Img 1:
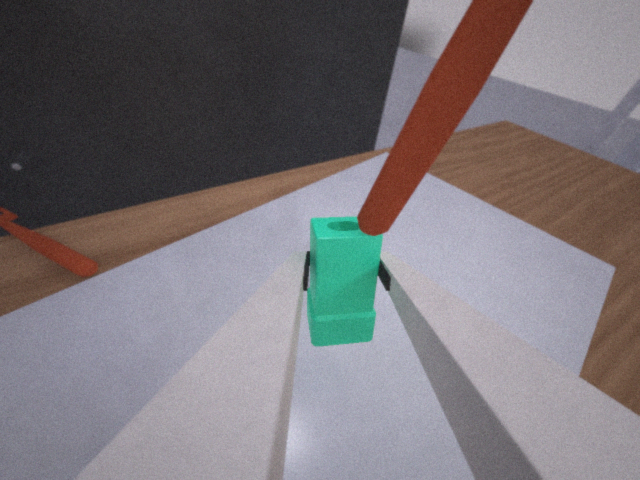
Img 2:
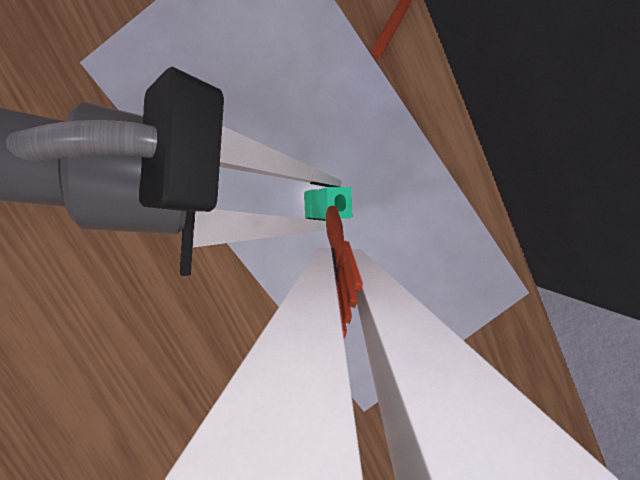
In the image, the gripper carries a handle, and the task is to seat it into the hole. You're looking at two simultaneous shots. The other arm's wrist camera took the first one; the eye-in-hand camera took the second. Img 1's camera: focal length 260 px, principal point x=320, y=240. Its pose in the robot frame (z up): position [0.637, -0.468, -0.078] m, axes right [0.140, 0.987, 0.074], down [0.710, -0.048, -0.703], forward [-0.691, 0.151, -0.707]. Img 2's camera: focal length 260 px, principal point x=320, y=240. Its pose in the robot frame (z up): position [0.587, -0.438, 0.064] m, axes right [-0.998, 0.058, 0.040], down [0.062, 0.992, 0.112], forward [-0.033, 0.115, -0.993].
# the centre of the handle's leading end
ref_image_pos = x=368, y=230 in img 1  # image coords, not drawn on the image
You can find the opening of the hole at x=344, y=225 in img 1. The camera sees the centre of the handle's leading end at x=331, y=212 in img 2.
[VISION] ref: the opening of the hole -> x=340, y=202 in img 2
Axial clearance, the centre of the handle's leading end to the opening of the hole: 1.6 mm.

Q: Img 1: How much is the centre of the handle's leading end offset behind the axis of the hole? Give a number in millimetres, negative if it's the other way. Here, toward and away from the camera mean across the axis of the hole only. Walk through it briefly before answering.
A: Img 1: leading end at x=368, y=230, hole at x=344, y=225
Img 2: leading end at x=331, y=212, hole at x=340, y=202
Let g be the gap along the axis, d the offset away from img 1's camera, and s the offset to the right in img 1
s ≈ 9.6 mm
In img 1 it looks -1.1 mm out along the axis: 0.93 g + 0.37 d - 0.02 s = -1.1
In img 2 it looks -7.6 mm out along the axis: 0.46 g + 0.83 d - 0.32 s = -7.6
Solving: g = 1.5 mm, d = -6.3 mm
Final answer: -6.3
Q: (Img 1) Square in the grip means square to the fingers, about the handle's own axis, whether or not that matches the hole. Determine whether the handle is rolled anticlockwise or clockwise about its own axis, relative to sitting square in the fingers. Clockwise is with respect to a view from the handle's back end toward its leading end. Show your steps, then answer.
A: Across its leading end, its midline runs from x=359, y=227 to x=378, y=233
Square in the fingers, that would run from x=359, y=228 to x=377, y=231
So it's rolled about 13° clockwise
Final answer: clockwise
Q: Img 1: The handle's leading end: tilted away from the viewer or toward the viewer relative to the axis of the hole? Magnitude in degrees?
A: 19° away
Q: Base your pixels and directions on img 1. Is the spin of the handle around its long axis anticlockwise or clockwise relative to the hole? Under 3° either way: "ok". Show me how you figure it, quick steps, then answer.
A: Across its leading end, its midline runs from x=359, y=227 to x=378, y=233
Matched to the hole, that would run from x=359, y=228 to x=377, y=231
So it's rolled about 14° clockwise
Final answer: clockwise
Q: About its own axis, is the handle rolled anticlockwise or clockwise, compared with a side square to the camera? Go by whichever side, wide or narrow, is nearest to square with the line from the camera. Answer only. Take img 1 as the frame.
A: anticlockwise
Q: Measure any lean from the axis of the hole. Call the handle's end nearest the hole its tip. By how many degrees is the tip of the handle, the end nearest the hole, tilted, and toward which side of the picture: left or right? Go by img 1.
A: 18° to the left
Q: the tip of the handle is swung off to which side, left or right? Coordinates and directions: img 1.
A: left
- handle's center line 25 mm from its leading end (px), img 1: x=401, y=174
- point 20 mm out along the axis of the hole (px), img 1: x=347, y=176
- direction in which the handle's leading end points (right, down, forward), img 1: [-0.27, 0.66, 0.70]
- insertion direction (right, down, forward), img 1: [-0.02, 0.91, 0.42]
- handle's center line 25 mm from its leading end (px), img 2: x=332, y=219
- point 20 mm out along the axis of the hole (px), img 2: x=352, y=201
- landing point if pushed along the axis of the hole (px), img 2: x=330, y=212
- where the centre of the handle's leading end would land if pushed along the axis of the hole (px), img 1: x=368, y=233
